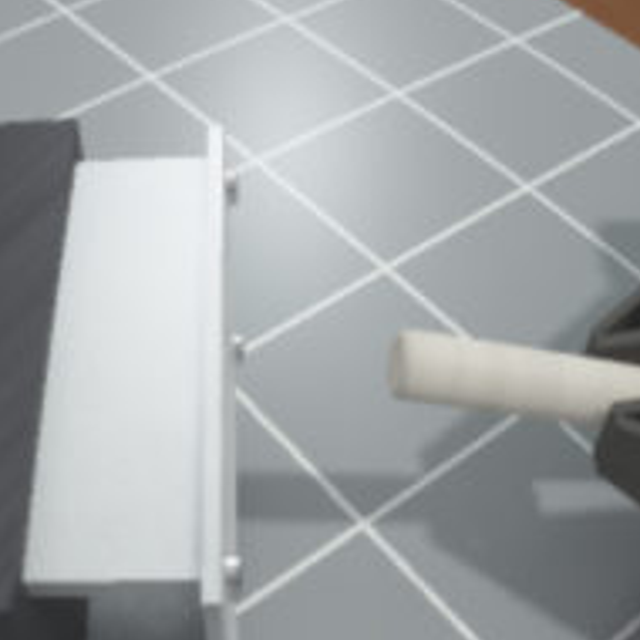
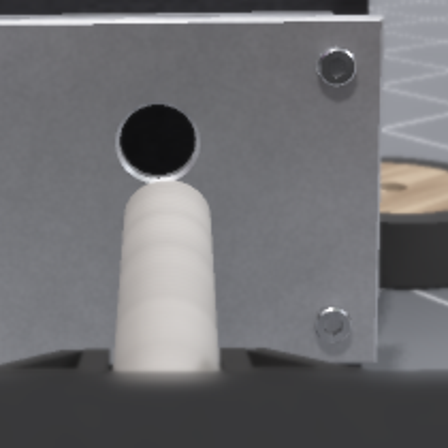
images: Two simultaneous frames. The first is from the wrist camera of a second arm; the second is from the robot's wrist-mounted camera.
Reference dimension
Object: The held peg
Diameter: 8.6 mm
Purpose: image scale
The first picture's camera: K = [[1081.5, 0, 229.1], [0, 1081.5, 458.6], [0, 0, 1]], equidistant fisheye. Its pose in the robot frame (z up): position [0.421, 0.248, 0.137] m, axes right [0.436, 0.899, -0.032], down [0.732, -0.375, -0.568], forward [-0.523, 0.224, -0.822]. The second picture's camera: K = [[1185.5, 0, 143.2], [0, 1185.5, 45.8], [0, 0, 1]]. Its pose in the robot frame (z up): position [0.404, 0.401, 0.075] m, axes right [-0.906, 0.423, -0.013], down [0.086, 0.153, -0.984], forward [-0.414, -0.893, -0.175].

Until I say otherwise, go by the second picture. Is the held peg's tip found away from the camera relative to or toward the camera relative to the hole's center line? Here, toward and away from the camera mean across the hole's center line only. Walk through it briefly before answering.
The second picture: leading end at (167, 214), hole at (157, 142)
The first picture: leading end at (395, 363), hole at (229, 361)
Let g be the gap along the axis, d the offset away from the second picture's camera, and s the offset to the right in the second picture
s ≈ 0.9 mm
In the second picture it looks 7.1 mm out along the axis: 0.25 g + 0.97 d - 0.01 s = 7.1
In the first picture it looks 19.9 mm out along the axis: 1.0 g + 0.02 d + 0.02 s = 19.9
Solving: g = 19.8 mm, d = 2.2 mm
So: away
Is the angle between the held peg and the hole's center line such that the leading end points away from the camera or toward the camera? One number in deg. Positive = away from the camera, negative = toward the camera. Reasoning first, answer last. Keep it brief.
If it were straight, the held peg would be seen about 18° from end-on
It's seen about 31° from end-on
Its back end leans 31 - 18 = 13° away from the camera, so its leading end points toward the camera
So: -13
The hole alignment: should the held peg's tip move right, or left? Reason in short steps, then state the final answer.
Leading end at (167, 214), hole at (157, 142)
Gap along the axis ≈ 19.8 mm
Pushed straight in, it lands at (166, 160)
Its miss has a component of 8.1 px right
Scale that way ≈ 8.63 px/mm
Offset = 8.1 / 8.63 = 0.9 mm
So: left
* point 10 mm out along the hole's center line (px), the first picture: (314, 359)
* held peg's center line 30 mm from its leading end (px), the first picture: (614, 396)
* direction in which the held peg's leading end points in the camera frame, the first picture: [-0.98, -0.12, -0.15]
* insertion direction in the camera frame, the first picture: [-1.00, 0.02, 0.03]
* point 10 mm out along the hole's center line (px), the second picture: (157, 166)
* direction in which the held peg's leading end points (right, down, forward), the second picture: [0.02, -0.39, 0.92]
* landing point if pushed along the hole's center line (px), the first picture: (230, 366)
